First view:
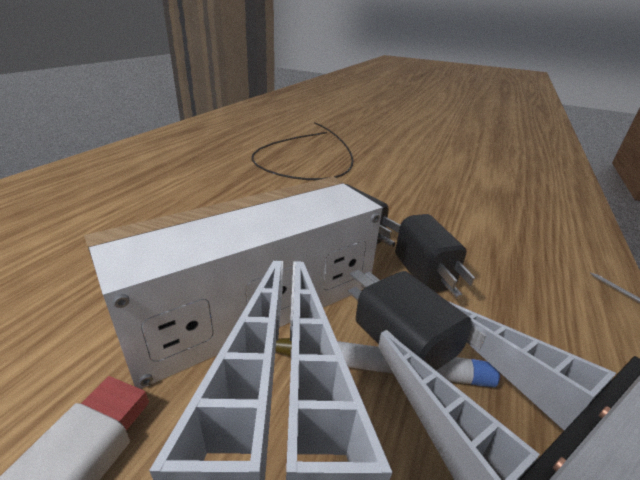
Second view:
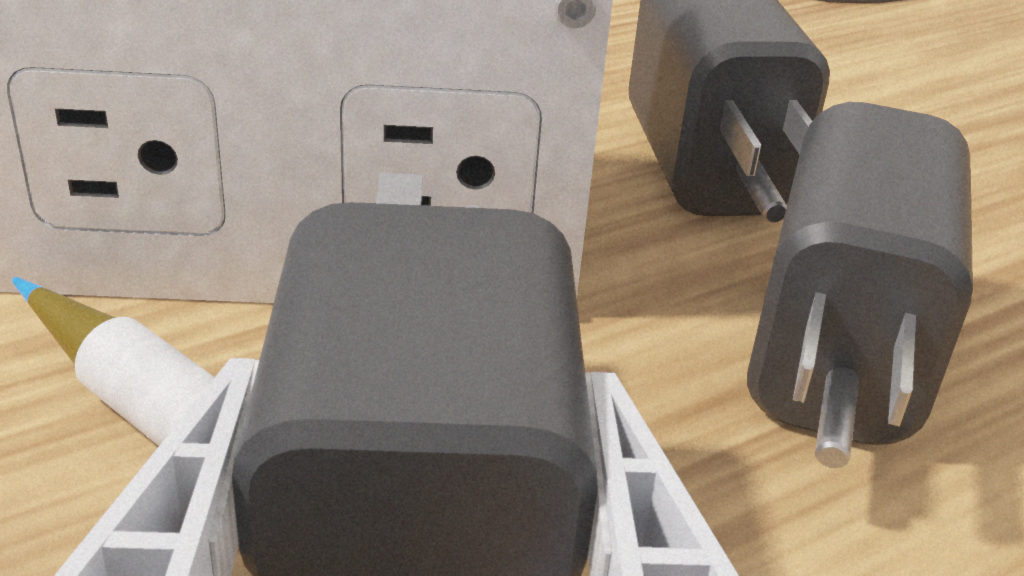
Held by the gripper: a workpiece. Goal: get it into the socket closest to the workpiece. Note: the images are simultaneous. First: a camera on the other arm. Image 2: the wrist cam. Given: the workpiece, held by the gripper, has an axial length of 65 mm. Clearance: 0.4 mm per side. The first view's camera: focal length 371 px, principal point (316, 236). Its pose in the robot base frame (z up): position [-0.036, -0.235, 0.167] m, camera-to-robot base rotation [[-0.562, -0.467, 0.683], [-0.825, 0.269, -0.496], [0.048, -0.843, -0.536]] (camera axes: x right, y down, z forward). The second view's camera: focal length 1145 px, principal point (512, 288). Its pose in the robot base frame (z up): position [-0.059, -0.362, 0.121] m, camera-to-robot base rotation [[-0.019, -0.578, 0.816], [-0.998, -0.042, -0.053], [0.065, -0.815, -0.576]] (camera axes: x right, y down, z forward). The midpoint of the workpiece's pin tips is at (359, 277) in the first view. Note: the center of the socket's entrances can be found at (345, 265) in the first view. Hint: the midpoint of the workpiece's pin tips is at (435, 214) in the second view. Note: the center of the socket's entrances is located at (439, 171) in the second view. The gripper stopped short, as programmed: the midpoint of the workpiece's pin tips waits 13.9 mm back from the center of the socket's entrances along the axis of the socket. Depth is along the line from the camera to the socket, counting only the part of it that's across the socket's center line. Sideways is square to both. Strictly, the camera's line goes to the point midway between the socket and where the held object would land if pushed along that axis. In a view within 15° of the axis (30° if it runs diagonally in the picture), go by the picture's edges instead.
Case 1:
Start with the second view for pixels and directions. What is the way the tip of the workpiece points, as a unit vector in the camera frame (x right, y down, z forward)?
[-0.02, -0.57, 0.82]
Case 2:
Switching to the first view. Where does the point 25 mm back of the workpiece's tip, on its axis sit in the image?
(388, 302)
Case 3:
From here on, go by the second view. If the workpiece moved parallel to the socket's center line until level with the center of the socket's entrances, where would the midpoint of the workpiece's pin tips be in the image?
(438, 169)
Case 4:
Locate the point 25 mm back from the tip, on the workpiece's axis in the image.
(428, 312)
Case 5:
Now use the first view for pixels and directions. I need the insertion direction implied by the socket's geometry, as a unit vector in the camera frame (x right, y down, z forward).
[-0.56, -0.47, 0.68]
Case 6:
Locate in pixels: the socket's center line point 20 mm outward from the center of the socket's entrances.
(366, 283)
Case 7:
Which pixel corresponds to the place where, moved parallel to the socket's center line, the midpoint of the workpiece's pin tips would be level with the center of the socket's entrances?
(344, 265)
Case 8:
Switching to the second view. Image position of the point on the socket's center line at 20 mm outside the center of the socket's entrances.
(435, 238)
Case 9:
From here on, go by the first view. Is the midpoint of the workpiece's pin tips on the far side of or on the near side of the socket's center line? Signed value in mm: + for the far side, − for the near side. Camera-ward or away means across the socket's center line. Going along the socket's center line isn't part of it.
-0.3
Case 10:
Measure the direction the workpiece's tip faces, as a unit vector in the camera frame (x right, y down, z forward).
[-0.56, -0.46, 0.68]
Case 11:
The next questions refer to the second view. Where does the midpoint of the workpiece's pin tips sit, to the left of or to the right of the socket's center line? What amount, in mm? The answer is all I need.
0.2 mm left
